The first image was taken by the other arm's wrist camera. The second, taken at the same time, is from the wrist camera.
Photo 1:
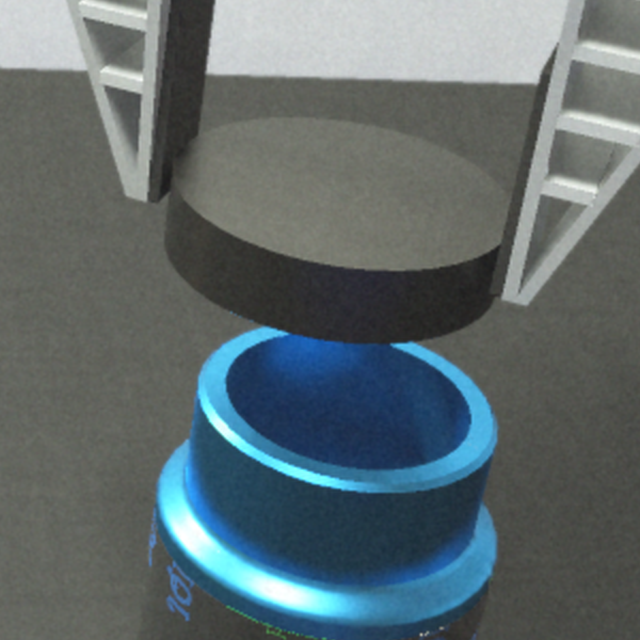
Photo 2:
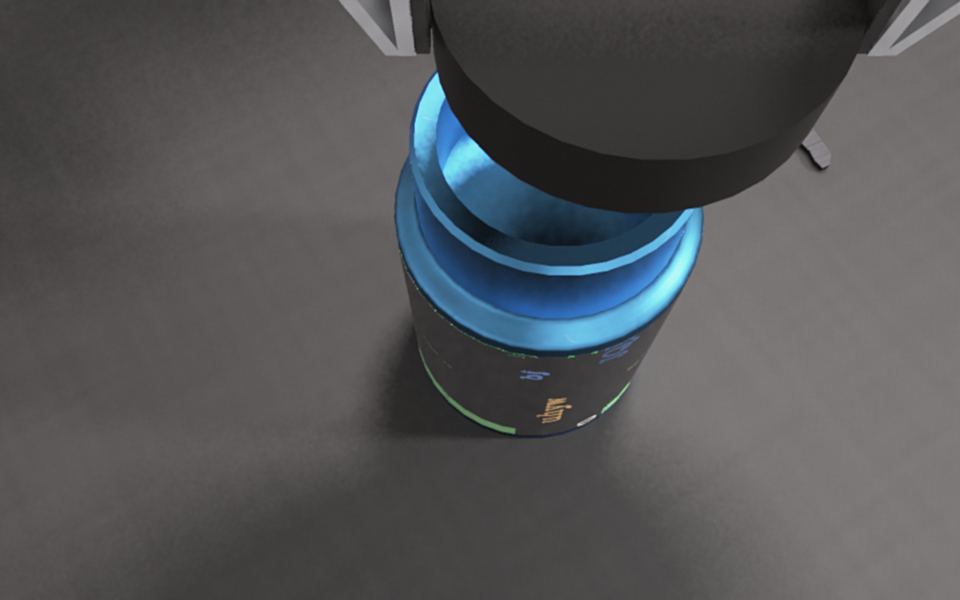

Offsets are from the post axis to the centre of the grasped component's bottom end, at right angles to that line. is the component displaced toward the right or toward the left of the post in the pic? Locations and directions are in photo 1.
toward the left
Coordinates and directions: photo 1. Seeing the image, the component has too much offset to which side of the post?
The left
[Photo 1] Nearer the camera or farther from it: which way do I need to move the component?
Nearer the camera.
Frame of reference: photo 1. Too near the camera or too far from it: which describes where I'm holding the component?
Too far from it.
